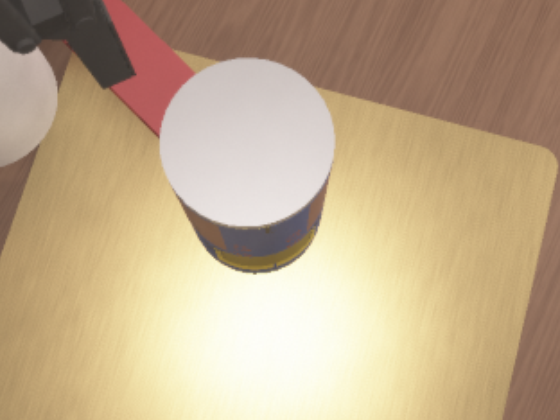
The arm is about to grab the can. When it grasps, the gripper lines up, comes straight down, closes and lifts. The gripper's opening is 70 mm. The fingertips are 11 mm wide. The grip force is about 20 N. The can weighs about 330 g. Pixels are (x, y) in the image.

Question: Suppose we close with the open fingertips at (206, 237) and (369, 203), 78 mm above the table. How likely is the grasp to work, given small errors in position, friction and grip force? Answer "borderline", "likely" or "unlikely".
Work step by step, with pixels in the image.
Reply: Way in: a finger hits the can at (191, 202).
Answer: unlikely
